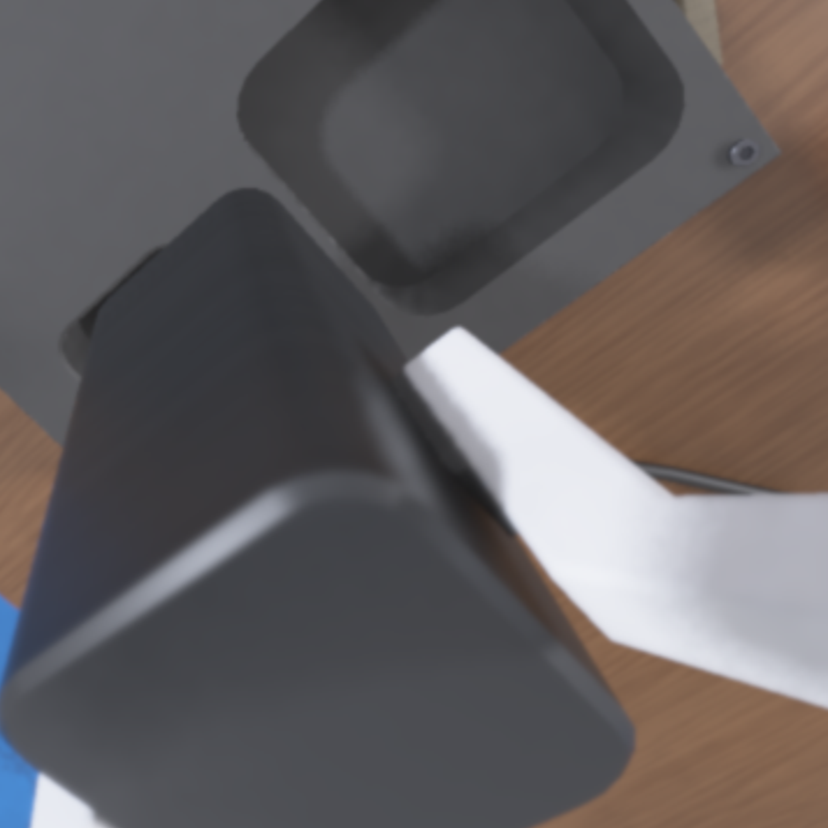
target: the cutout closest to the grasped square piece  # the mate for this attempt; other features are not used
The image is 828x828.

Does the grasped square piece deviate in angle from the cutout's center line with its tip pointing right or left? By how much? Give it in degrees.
Left, 3°

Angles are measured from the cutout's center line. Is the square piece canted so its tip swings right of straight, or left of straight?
Left

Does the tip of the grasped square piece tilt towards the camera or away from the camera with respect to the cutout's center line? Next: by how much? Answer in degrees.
Towards, 4°

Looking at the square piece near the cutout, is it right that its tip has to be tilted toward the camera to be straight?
No

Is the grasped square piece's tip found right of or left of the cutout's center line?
Right

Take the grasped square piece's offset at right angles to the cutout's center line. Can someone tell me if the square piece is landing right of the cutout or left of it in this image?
It's landing right of it.

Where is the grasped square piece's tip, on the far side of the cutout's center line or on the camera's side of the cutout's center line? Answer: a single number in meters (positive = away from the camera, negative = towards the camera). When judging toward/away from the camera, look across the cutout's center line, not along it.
-0.020

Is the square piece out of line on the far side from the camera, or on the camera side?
On the camera side, 20 mm.

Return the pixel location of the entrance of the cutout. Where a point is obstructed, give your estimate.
(168, 354)

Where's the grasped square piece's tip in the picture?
(237, 327)

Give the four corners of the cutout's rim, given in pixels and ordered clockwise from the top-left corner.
(49, 347), (172, 234), (291, 360), (164, 461)

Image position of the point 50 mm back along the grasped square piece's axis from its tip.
(264, 490)

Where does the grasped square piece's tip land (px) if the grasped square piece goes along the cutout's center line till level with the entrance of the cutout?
(233, 274)

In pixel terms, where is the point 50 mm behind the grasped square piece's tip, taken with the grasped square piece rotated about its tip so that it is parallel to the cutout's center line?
(247, 462)
